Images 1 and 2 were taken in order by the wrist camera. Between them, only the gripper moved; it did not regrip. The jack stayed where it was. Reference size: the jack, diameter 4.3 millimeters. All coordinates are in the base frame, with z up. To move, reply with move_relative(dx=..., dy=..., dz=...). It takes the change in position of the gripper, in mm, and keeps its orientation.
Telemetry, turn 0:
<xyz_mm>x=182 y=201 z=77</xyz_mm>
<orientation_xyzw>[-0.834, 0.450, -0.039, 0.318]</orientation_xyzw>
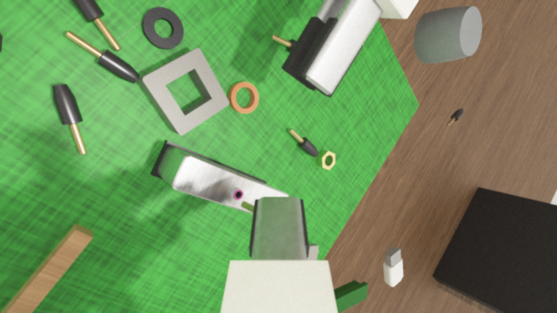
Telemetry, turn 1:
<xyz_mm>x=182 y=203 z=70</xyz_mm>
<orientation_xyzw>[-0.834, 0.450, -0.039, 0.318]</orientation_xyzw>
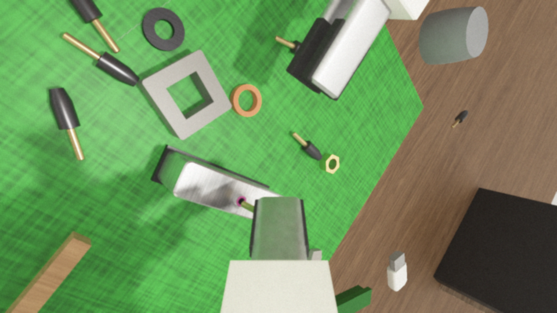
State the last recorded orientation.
[-0.834, 0.450, -0.039, 0.318]
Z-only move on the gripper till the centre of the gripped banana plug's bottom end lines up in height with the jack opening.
move_relative(dx=0, dy=0, dz=-3)
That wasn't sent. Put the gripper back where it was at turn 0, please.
move_relative(dx=0, dy=-2, dz=7)
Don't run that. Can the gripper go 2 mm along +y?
move_relative(dx=0, dy=2, dz=0)
